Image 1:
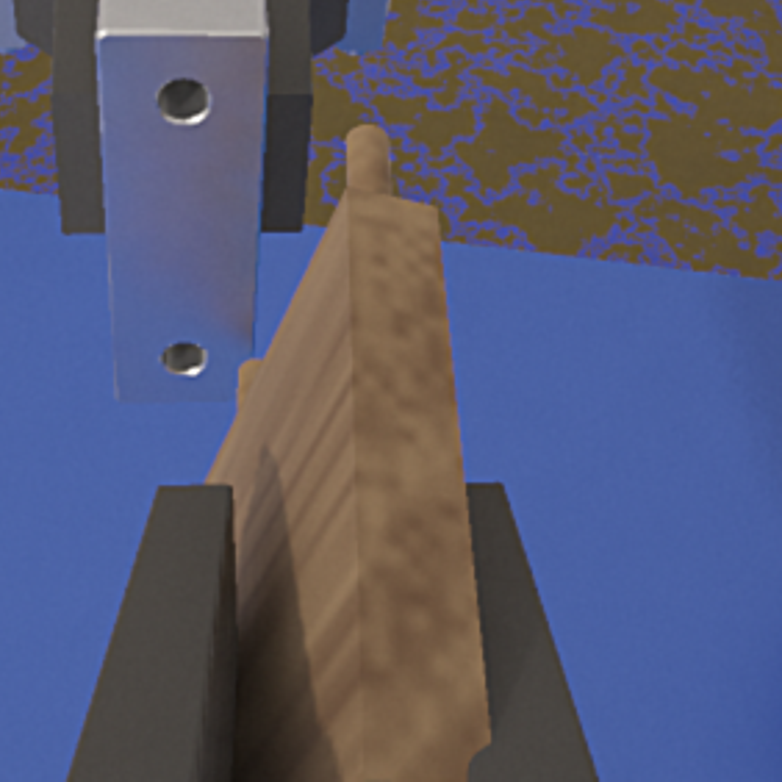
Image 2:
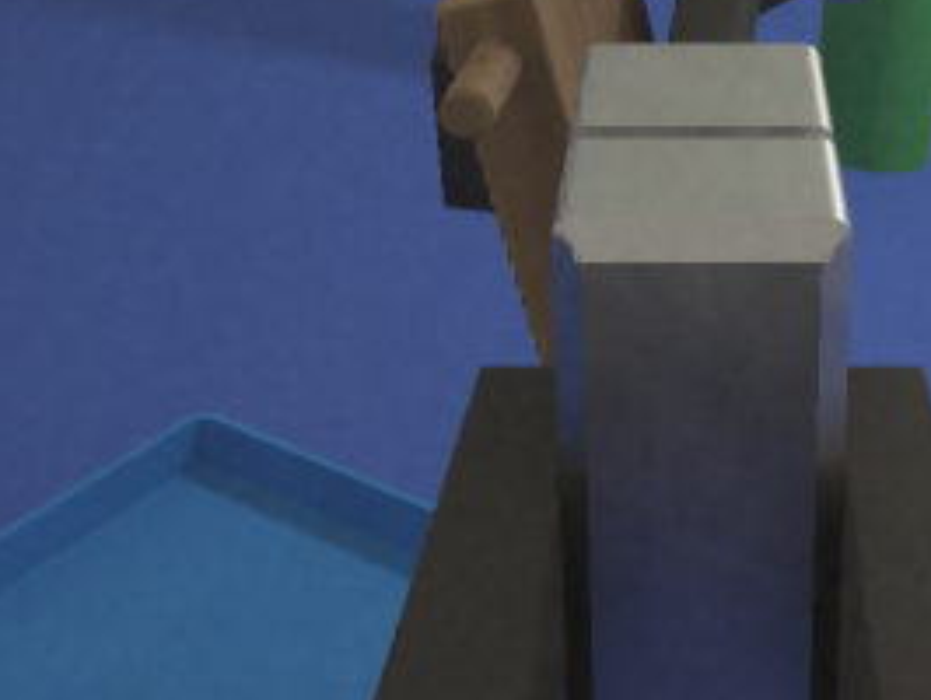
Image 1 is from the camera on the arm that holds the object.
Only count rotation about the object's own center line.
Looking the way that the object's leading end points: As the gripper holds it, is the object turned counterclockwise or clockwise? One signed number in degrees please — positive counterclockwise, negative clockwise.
-19
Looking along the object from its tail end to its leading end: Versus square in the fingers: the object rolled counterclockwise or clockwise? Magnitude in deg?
19° clockwise
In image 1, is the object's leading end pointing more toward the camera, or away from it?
away
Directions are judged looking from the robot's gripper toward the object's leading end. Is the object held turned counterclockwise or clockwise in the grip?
clockwise
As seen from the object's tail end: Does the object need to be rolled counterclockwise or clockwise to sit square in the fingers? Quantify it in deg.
19° counterclockwise
